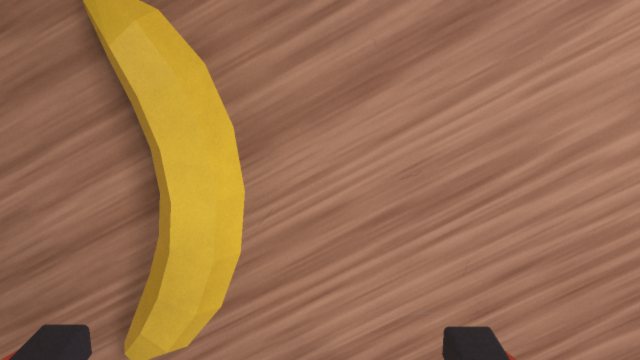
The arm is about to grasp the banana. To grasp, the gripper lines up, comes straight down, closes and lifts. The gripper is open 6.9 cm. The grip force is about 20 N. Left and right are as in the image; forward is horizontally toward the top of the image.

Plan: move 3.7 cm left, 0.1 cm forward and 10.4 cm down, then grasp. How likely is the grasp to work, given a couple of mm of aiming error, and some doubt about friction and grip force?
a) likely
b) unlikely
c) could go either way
c
